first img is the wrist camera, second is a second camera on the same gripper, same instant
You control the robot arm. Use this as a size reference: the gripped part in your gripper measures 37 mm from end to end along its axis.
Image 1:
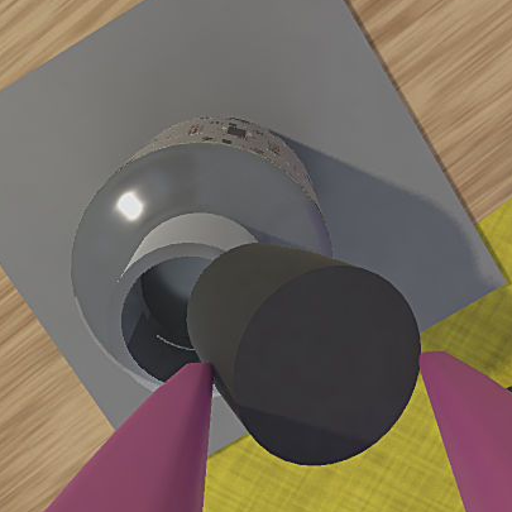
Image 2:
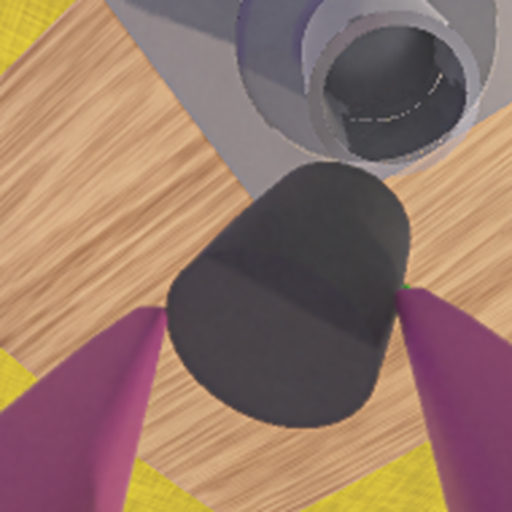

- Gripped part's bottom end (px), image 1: [254, 311]
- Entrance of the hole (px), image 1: [190, 322]
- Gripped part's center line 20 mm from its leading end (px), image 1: [292, 339]
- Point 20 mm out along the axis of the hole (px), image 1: [182, 350]
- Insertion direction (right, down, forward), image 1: [-0.02, -0.20, 0.98]
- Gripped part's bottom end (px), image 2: [337, 229]
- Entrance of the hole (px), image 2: [395, 97]
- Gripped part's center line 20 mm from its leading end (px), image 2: [303, 287]
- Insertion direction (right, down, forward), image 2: [0.00, -0.34, 0.94]
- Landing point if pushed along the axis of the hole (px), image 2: [325, 155]
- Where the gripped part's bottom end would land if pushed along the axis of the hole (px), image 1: [256, 268]
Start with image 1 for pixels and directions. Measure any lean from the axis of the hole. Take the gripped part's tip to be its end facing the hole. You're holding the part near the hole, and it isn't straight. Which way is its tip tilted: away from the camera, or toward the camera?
away
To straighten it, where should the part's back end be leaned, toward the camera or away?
It should be leaned away from the camera.
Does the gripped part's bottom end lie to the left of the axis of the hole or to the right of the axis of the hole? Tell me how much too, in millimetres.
Right, 14.0 mm
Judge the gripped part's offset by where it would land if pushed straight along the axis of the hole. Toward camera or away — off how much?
16.4 mm toward the camera.
